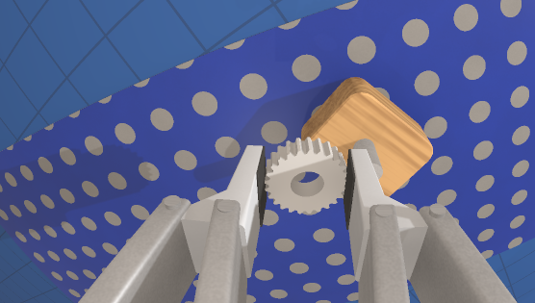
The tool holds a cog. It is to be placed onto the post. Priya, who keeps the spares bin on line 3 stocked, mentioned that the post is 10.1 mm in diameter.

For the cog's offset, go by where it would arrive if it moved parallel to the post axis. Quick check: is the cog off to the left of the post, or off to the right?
It's off to the left.
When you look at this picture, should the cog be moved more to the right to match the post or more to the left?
right
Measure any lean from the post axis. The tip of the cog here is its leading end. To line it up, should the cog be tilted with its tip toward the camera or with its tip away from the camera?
Tilt it 4° with its tip away from the camera.
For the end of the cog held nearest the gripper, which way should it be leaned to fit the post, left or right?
left
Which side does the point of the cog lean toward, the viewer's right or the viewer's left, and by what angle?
The viewer's left, 4°
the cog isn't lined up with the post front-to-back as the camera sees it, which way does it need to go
back, away from the camera
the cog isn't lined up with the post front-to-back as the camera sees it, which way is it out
forward, toward the camera
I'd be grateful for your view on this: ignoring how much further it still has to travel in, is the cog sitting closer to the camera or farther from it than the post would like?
closer
